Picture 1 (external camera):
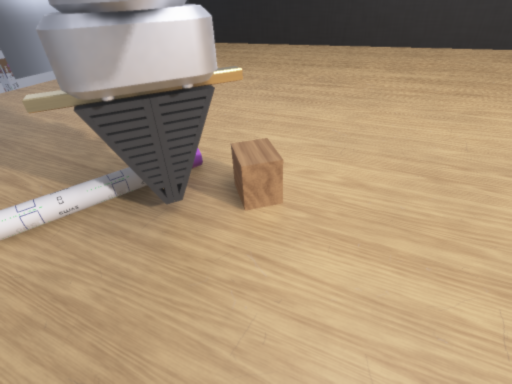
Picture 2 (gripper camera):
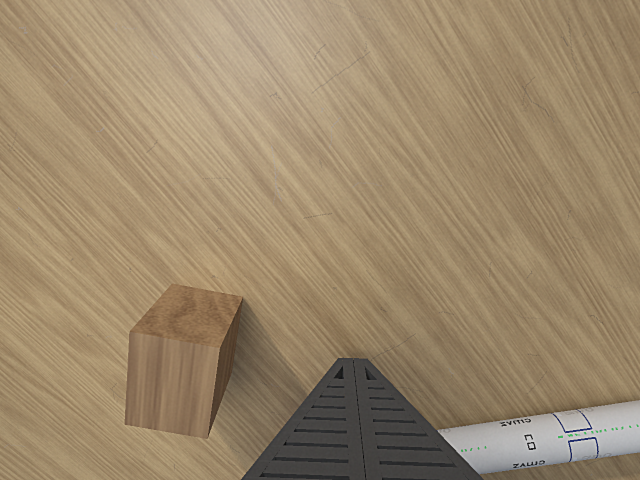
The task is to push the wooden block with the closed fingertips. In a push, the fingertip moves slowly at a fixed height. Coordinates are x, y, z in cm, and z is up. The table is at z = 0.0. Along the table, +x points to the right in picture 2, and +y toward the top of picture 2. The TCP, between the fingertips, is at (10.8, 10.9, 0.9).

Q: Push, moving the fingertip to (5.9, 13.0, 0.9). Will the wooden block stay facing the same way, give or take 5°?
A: No.

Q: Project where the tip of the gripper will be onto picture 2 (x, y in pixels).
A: (205, 315)

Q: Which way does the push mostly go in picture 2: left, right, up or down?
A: left

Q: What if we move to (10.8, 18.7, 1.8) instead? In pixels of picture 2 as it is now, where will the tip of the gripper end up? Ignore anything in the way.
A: (361, 139)

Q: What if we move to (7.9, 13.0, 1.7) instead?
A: (260, 327)

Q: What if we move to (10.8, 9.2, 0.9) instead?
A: (351, 412)

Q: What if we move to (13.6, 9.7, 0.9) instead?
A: (430, 400)
